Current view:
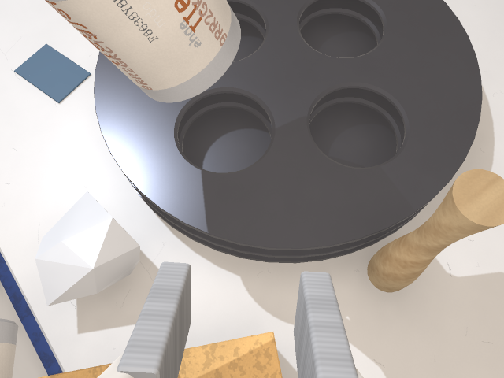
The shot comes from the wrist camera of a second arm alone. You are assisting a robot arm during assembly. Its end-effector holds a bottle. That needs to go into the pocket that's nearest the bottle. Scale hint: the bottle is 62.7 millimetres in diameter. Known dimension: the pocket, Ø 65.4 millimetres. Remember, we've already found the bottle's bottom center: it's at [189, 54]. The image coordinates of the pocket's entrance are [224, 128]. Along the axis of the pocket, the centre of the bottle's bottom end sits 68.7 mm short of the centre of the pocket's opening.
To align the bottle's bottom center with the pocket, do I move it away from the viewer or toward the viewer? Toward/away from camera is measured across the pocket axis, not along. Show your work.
Bottom at [189, 54], pocket at [224, 128]
Gap along the axis ≈ 68.7 mm
Pushed straight in, it lands at [205, 124]
Its miss has a component of 7.6 px away from the viewer
Scale that way ≈ 1.24 px/mm
Offset = 7.6 / 1.24 = 6.1 mm
Answer: toward
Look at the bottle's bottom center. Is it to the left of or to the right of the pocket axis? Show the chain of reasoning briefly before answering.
Bottom at [189, 54], pocket at [224, 128]
Gap along the axis ≈ 68.7 mm
Pushed straight in, it lands at [205, 124]
Its miss has a component of 18.1 px to the left
Scale that way ≈ 1.46 px/mm
Offset = 18.1 / 1.46 = 12.4 mm
Answer: left
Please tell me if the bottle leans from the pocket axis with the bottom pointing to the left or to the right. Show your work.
Bottom at [189, 54]
30 mm back along its center line: [156, 13]
If it were straight, that would be at [179, 9]
The difference has a component of 23.8 px to the left
At about 2.13 px/mm, that's 23.8 / 2.13 = 11.2 mm
Its top leans asin(11.2 / 30) = 22° that way, so its bottom points to the right
Answer: right
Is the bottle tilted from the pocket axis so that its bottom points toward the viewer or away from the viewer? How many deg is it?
5° toward
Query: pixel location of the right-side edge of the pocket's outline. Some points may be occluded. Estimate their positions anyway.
[271, 120]
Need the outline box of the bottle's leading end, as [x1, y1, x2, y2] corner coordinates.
[144, 11, 238, 101]
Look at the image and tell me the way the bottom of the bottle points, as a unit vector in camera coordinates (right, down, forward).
[0.40, 0.38, 0.84]
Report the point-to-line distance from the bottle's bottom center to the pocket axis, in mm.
13.8
